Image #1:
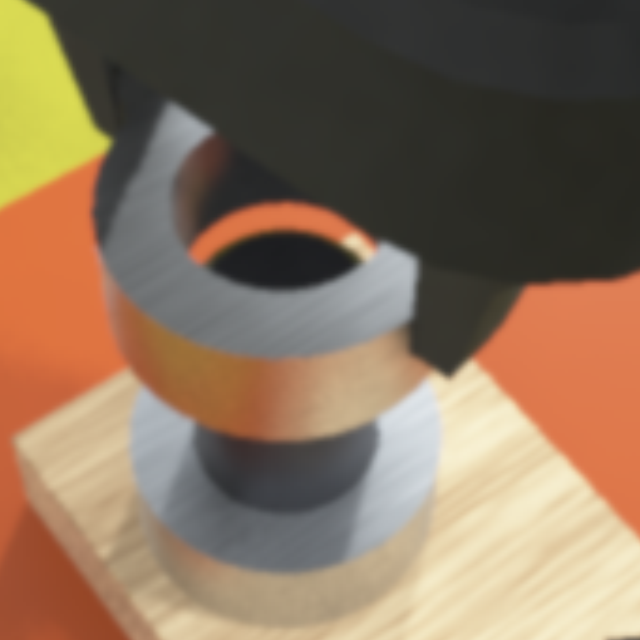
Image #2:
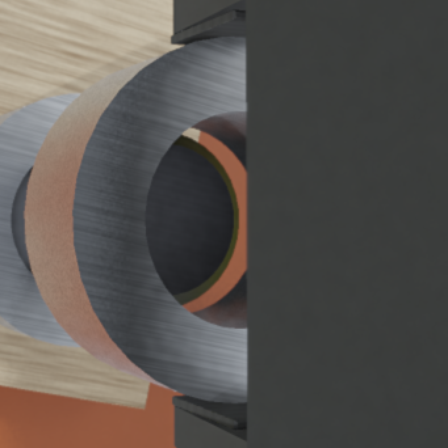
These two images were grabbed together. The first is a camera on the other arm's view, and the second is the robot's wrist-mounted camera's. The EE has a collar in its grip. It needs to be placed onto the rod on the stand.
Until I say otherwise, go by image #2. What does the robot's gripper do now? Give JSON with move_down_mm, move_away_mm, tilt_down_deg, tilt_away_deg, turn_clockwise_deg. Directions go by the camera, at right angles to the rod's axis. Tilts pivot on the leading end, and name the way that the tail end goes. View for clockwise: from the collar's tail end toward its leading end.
{"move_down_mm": -0.1, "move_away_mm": 0.0, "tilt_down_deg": 0, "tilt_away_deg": 0, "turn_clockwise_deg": 0}
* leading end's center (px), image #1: [283, 287]
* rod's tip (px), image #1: [284, 299]
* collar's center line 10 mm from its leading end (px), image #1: [283, 236]
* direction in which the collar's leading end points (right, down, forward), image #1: [-0.05, 0.58, 0.81]
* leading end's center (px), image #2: [175, 220]
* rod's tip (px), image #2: [167, 219]
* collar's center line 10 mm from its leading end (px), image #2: [213, 220]
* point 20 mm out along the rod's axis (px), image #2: [247, 219]
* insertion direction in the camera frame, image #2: [-0.35, 0.00, 0.94]
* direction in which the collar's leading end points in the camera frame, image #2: [-0.35, 0.00, 0.94]
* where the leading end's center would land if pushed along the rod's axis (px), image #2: [167, 220]
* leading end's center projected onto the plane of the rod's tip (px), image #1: [284, 299]
